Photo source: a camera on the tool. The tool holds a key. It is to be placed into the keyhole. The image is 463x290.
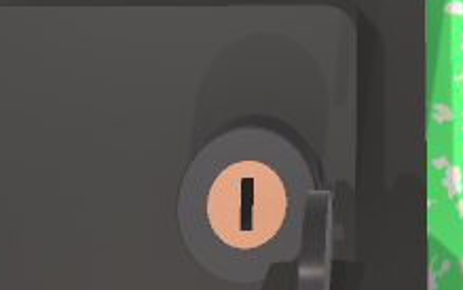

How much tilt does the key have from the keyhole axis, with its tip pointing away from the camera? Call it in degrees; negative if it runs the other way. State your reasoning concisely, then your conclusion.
If it were straight, the key would be seen about 19° from end-on
It's seen about 19° from end-on
Its rear end leans 19 - 19 = 0°
Answer: 0
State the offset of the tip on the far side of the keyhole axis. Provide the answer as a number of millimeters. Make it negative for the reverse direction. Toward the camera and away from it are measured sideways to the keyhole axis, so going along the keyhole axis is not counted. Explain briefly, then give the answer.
Tip at (326, 202), keyhole at (246, 204)
Gap along the axis ≈ 0.1 mm
Pushed straight in, it lands at (326, 201)
Its miss has a component of 21.4 px toward the camera
Scale that way ≈ 6.12 px/mm
Offset = 21.4 / 6.12 = 3.5 mm
Answer: -3.5
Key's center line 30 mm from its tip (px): (318, 283)
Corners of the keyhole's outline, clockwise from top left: (241, 178), (254, 178), (252, 230), (239, 230)
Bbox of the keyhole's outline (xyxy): [239, 178, 254, 230]
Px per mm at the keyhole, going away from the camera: 6.1
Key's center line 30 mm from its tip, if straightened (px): (318, 283)
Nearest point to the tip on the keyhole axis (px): (246, 204)
